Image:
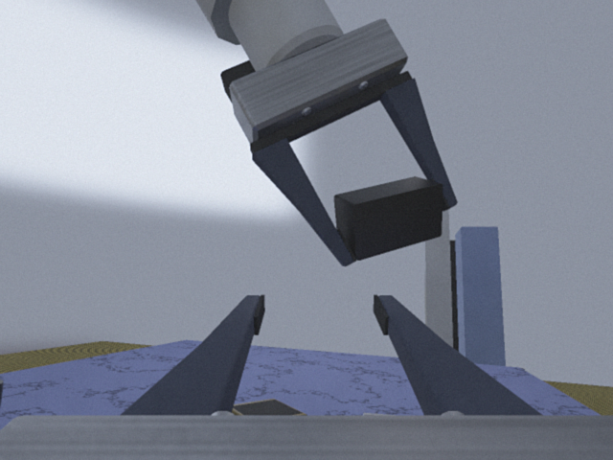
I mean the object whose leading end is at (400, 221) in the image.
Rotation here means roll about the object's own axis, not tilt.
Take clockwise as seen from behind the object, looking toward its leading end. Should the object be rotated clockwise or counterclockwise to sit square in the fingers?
clockwise
